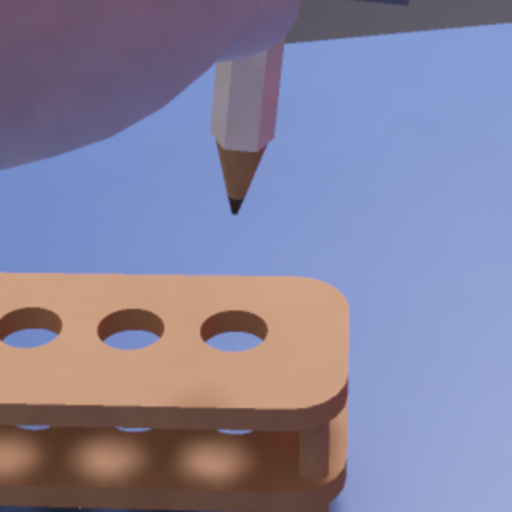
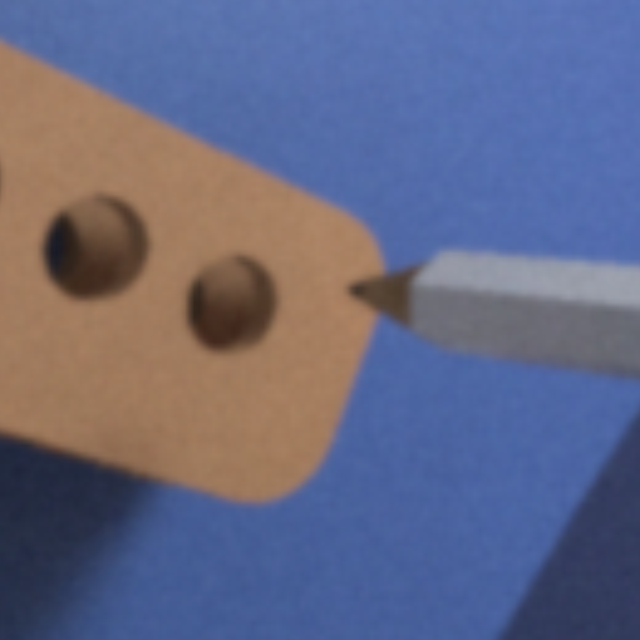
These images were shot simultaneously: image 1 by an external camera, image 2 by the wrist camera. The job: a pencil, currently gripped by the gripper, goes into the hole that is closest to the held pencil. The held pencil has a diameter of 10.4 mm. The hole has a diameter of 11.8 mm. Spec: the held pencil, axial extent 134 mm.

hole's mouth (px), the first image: (233, 330)
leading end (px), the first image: (234, 213)
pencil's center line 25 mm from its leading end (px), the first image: (246, 85)
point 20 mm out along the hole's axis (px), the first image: (231, 235)
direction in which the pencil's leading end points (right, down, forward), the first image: [-0.05, 0.77, 0.63]
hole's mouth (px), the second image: (233, 304)
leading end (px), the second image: (350, 289)
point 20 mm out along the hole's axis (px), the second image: (324, 308)
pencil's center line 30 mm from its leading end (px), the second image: (546, 312)
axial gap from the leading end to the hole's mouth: 22.8 mm
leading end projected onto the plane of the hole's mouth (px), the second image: (244, 286)
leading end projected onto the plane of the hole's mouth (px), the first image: (237, 322)
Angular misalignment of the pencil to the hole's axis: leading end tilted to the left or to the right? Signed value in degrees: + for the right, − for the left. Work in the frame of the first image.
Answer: -6
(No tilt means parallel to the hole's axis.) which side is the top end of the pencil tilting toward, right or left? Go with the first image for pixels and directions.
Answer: right
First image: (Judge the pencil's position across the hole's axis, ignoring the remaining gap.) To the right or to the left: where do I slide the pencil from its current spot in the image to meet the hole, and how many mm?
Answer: To the left, 0.7 mm
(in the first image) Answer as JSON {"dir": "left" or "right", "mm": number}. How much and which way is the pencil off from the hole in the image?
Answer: {"dir": "right", "mm": 0.7}
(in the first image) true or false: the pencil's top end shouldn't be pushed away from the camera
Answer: false
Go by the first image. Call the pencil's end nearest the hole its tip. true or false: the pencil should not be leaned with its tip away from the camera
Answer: true
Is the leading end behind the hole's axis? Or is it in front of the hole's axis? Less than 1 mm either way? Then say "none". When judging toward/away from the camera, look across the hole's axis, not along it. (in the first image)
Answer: behind
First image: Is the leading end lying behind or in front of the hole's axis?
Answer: behind
